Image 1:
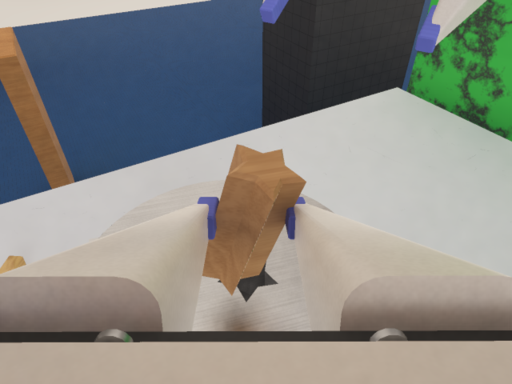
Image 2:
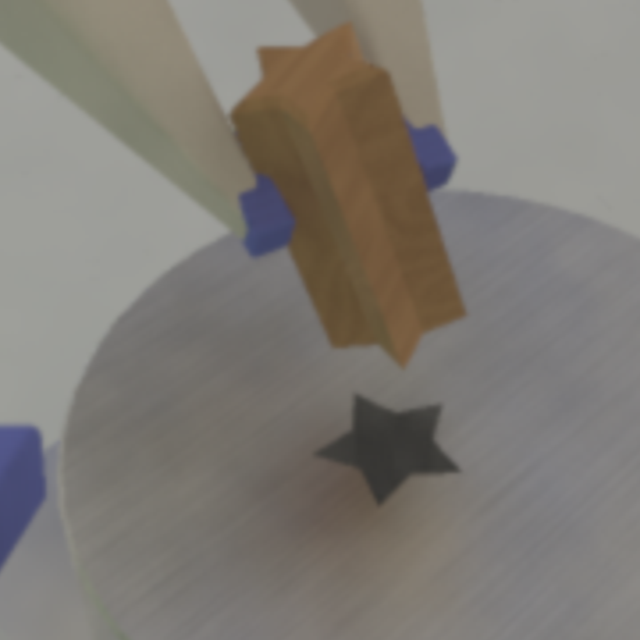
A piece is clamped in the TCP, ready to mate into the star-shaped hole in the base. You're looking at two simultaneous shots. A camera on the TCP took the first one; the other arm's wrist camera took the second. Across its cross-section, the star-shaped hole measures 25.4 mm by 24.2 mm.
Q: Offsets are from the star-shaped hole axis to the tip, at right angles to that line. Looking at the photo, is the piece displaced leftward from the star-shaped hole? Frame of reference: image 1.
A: Yes
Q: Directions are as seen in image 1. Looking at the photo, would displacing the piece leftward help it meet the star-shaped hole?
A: No
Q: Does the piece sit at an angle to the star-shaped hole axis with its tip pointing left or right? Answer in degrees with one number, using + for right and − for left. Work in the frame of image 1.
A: -15
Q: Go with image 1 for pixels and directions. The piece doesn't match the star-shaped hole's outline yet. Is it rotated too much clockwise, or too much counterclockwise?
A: It's rotated too much counterclockwise.
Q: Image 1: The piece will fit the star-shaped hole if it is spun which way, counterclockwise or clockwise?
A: clockwise
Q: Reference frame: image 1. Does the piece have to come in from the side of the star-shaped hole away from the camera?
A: No
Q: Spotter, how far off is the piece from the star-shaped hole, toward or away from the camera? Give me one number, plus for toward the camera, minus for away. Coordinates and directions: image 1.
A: +9.4 mm
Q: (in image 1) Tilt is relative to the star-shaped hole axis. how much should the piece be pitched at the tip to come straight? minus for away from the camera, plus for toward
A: +7°
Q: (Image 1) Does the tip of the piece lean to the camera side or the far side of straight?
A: It leans to the far side, by 7°.
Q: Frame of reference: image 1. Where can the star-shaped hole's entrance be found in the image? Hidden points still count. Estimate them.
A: [248, 274]
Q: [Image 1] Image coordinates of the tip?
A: [227, 267]
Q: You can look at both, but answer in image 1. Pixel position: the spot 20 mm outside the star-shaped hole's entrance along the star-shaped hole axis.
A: [247, 242]
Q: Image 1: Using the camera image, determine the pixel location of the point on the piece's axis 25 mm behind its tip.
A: [243, 226]
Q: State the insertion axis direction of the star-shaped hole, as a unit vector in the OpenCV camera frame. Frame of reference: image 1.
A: [0.01, 0.77, 0.63]
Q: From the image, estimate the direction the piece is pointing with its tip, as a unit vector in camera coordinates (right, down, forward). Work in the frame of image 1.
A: [-0.25, 0.68, 0.68]
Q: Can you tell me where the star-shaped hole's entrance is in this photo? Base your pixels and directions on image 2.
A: [390, 444]
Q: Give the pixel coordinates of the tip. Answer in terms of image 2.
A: [399, 320]
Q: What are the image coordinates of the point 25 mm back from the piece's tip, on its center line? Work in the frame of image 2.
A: [358, 212]
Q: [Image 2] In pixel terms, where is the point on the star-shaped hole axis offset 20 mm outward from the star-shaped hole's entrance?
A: [393, 362]
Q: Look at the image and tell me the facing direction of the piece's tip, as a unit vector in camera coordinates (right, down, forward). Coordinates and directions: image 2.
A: [0.25, 0.61, 0.75]
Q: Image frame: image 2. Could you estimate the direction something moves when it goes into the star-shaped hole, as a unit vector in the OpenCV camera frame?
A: [-0.03, 0.67, 0.74]
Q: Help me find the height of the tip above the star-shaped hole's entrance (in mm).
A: 17.2
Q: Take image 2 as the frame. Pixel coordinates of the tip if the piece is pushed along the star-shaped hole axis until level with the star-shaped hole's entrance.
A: [396, 391]
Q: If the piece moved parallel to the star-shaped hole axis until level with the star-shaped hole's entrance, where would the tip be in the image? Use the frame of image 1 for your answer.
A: [230, 295]
